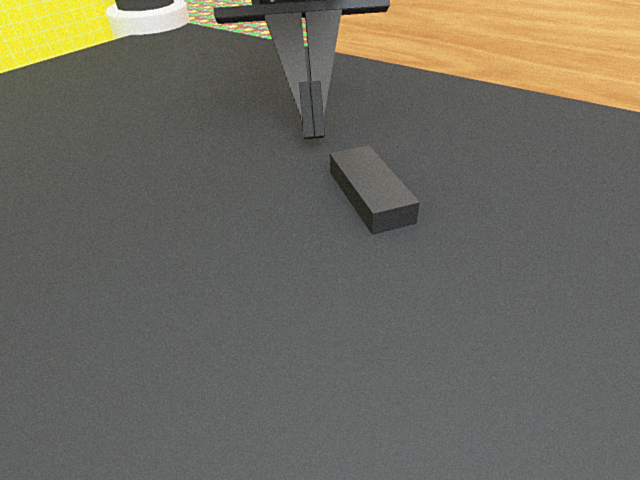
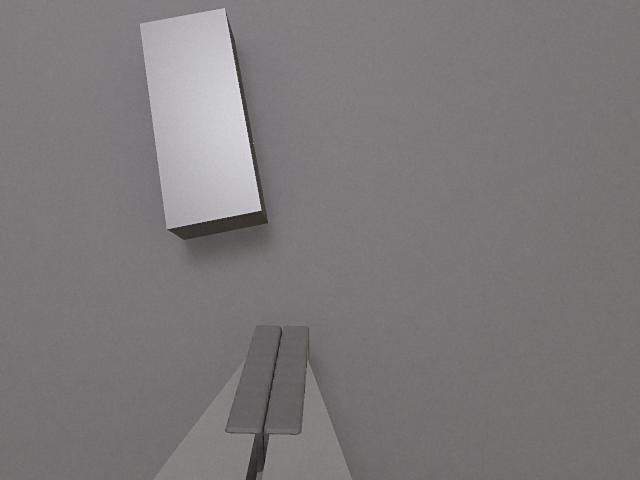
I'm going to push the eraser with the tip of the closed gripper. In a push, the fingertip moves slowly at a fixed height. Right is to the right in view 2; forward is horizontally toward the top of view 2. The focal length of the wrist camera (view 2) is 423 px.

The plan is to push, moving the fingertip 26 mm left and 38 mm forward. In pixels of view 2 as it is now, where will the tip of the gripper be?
(186, 191)

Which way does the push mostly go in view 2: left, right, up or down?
up

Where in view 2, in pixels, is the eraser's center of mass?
(204, 124)

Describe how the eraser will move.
It slides, and turns clockwise by about 15° (seen from above).

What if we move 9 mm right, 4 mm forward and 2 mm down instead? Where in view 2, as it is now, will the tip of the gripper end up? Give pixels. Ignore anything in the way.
(320, 324)

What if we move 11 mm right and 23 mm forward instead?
(330, 246)
